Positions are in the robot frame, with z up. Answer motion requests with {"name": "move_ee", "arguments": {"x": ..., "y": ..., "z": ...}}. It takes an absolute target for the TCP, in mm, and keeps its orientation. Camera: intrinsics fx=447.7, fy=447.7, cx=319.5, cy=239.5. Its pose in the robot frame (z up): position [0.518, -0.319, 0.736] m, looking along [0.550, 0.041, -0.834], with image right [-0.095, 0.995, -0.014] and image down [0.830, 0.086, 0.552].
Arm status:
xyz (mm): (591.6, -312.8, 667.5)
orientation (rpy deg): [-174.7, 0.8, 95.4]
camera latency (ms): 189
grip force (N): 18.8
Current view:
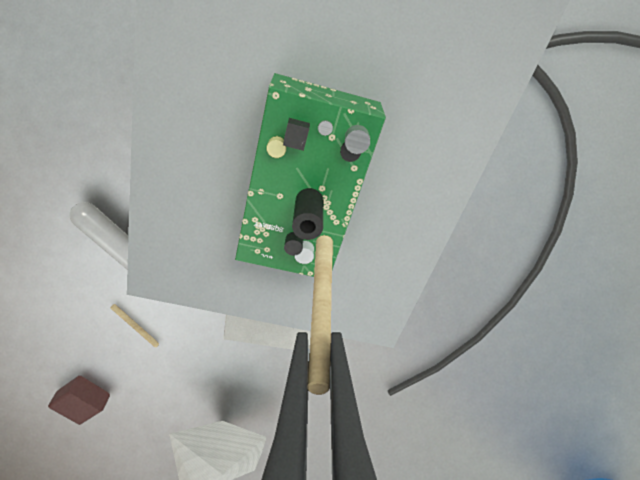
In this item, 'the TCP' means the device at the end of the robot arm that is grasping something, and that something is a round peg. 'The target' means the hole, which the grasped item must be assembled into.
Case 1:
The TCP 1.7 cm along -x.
{"name": "move_ee", "arguments": {"x": 574.6, "y": -312.8, "z": 667.5}}

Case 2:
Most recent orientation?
[-174.7, 0.8, 95.4]
